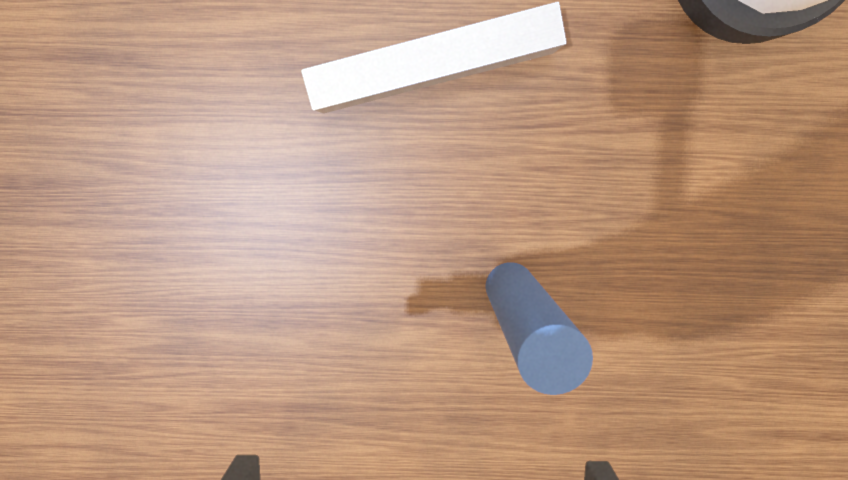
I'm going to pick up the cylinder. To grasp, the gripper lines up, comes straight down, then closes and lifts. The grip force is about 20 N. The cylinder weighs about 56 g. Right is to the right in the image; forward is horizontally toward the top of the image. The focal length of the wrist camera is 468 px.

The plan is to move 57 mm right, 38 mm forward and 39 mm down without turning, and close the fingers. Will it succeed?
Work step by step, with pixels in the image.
Open fingertips: [434, 315] and [703, 320]
Their height above the table: 92 mm
Way in: clear.
The fingers overlap it by 8 mm from their tips.
They meet a corner or a slope.
That's too steep for friction to hold.
Answer: No.

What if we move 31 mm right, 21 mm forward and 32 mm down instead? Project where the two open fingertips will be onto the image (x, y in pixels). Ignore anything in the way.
[368, 363] and [642, 368]

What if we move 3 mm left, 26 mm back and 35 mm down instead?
[287, 468] and [543, 472]

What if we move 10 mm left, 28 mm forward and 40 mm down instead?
[266, 337] and [530, 342]

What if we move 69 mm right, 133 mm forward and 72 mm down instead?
[464, 72] and [714, 76]

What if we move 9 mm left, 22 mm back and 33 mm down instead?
[269, 463] and [530, 467]

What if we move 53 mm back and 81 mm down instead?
[322, 457] and [525, 460]

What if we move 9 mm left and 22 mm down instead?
[256, 429] and [538, 434]
